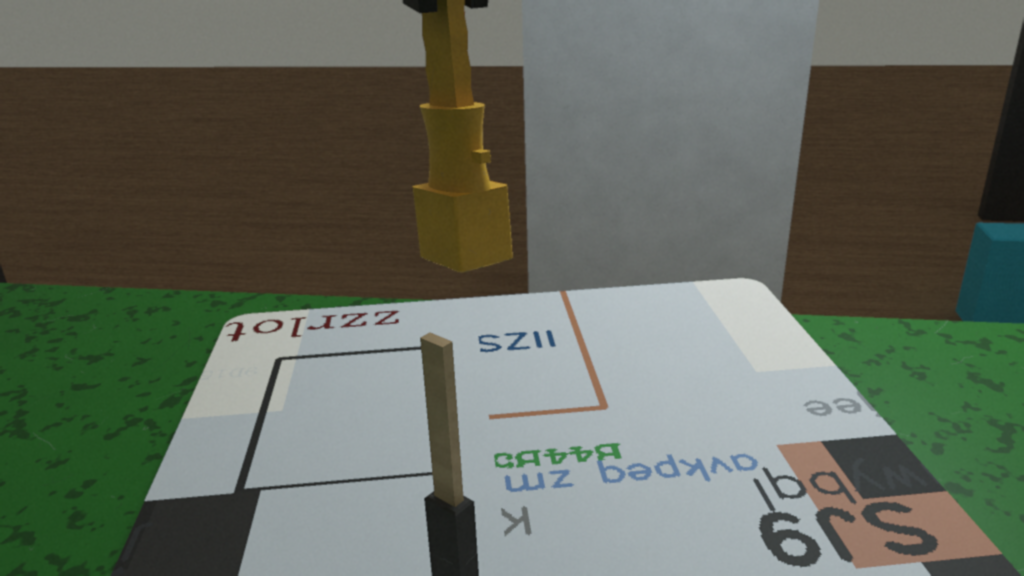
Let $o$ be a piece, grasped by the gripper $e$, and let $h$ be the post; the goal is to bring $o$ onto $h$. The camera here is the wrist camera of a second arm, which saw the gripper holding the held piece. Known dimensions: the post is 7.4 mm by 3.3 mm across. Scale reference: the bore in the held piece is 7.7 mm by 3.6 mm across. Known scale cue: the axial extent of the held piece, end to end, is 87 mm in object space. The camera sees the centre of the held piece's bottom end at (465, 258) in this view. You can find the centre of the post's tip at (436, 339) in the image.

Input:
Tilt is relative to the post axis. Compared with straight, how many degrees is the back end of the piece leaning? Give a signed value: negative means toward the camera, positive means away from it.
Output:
+7°
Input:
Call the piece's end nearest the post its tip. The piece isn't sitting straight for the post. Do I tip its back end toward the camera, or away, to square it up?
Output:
Toward
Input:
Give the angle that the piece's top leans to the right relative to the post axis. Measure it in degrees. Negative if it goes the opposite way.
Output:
-2
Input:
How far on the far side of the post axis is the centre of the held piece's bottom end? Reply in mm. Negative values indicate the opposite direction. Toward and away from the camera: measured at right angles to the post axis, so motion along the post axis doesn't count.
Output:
8.6
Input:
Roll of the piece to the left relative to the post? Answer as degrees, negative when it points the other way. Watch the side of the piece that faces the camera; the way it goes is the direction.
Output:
14
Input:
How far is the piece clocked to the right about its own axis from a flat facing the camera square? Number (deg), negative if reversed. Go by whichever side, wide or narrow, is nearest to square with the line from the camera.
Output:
31
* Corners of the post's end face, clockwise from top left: (419, 337), (429, 332), (452, 341), (442, 347)
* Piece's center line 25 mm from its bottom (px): (455, 151)
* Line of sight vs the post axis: 61°
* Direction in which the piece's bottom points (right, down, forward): [0.07, 0.94, 0.32]
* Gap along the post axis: 16.3 mm
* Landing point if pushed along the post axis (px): (469, 319)
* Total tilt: 8°
